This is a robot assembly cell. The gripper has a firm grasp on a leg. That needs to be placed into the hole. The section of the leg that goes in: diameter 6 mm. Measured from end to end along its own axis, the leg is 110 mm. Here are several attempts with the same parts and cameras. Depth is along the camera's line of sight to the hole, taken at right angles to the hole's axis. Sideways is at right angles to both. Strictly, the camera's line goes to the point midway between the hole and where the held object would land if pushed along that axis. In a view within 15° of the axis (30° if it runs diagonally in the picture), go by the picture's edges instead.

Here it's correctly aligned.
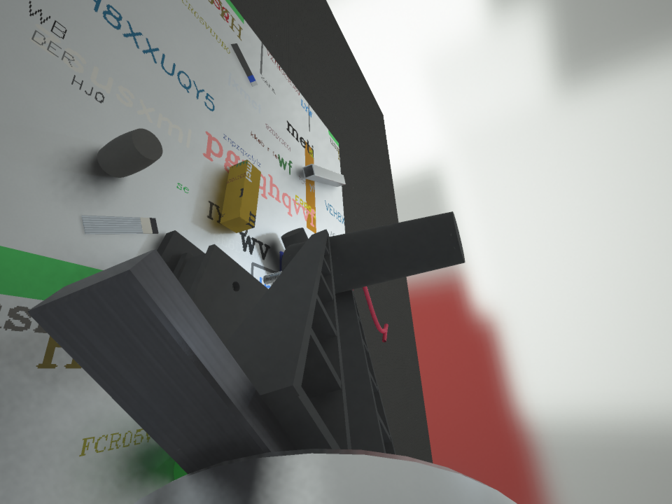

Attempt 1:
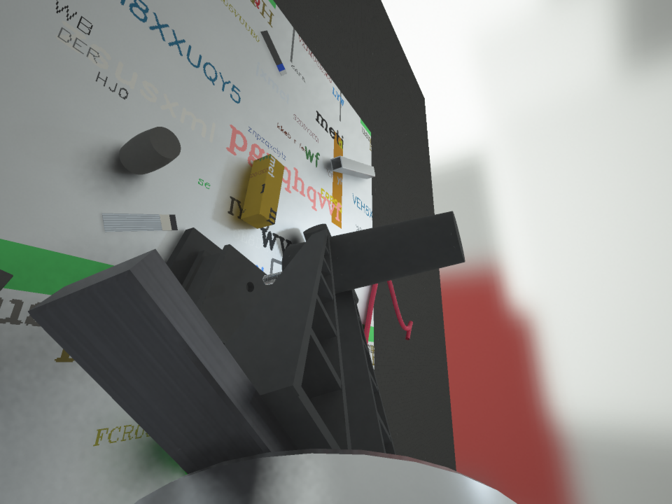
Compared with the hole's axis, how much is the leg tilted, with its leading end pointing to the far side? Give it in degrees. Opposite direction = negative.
-6.0
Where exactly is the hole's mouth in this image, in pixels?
x=250, y=287

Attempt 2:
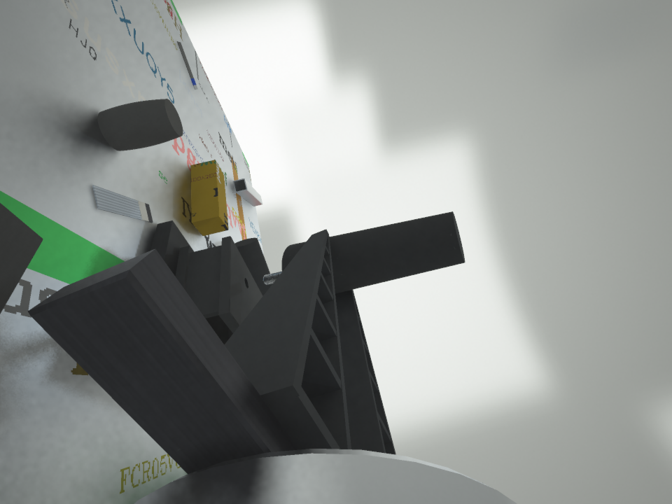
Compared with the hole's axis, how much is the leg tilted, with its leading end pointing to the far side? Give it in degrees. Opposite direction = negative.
26.8
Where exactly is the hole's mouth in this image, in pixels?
x=246, y=283

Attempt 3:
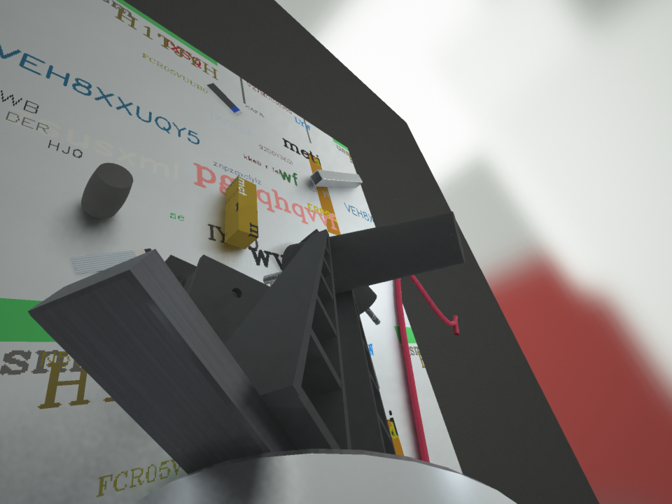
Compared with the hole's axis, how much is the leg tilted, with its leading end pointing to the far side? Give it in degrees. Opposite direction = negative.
-5.0
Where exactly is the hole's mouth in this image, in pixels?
x=237, y=292

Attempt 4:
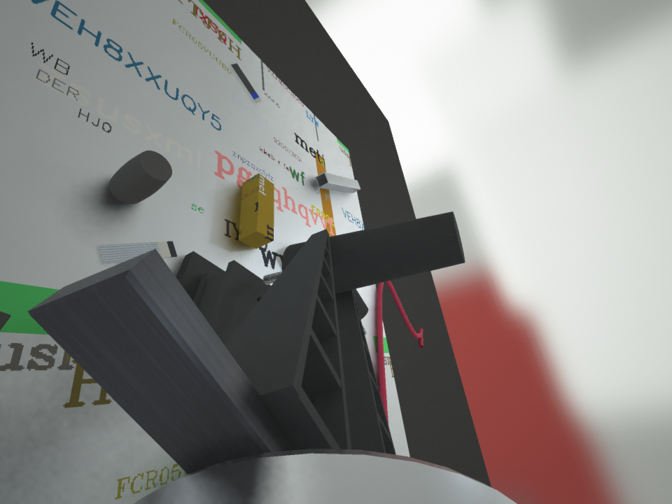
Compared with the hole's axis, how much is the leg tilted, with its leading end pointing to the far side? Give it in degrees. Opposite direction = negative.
-3.1
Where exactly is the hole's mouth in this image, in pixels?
x=260, y=302

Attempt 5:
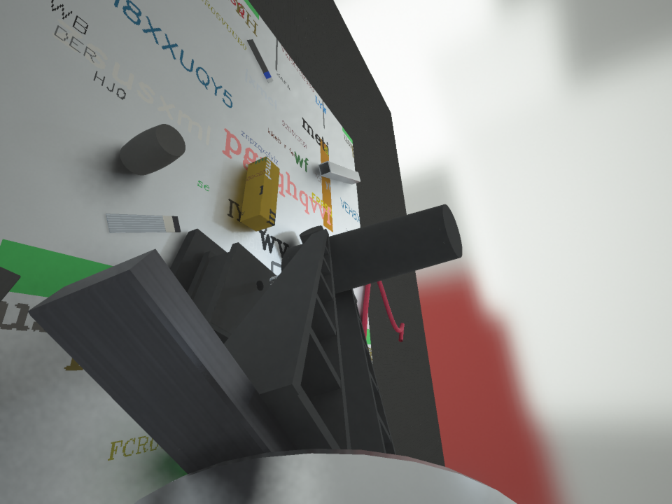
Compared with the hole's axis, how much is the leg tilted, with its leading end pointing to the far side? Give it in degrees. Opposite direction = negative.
6.8
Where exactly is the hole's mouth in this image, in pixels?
x=259, y=285

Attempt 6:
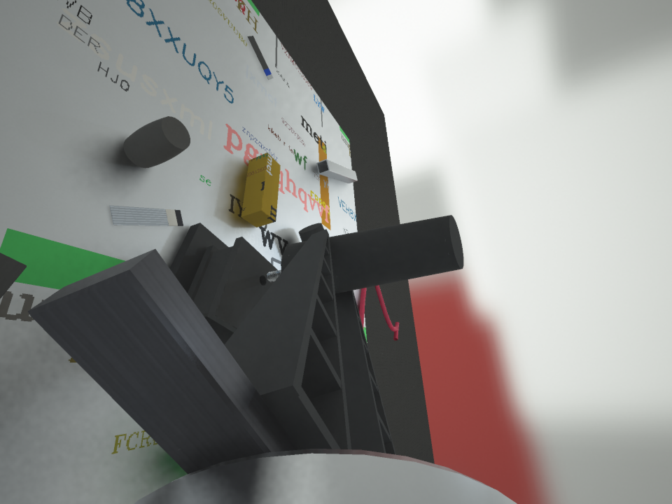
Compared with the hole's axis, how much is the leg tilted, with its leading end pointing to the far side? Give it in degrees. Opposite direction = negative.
6.1
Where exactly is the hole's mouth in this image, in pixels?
x=263, y=280

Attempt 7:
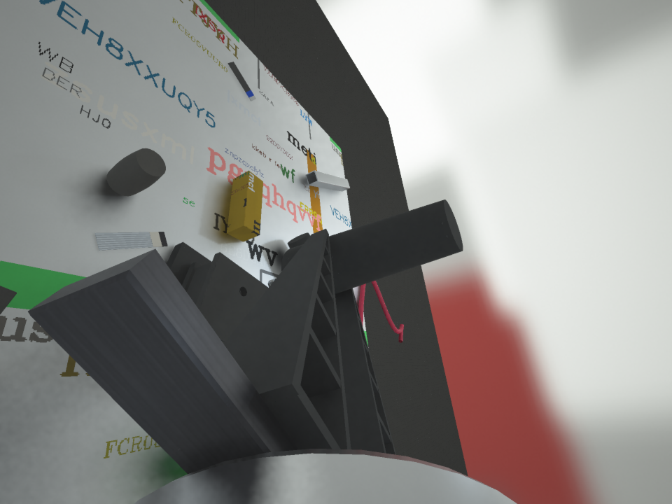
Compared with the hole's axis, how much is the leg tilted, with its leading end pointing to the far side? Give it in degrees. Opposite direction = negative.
2.4
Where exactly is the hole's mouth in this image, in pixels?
x=243, y=291
